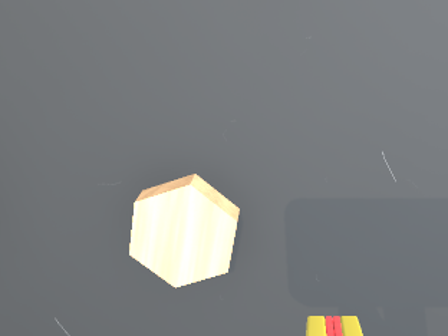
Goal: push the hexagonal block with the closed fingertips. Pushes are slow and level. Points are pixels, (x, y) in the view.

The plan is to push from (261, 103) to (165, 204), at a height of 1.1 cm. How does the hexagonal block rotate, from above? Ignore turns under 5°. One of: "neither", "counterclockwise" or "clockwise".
counterclockwise
